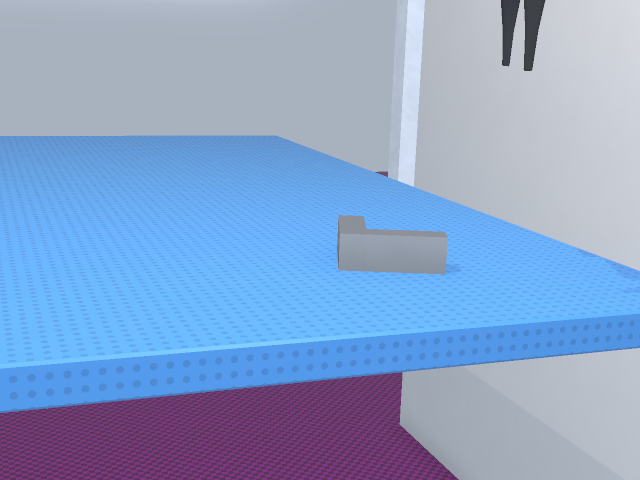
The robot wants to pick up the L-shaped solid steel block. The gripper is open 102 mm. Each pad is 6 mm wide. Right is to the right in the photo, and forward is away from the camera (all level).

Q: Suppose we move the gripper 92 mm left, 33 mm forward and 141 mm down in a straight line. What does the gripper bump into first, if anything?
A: Nothing
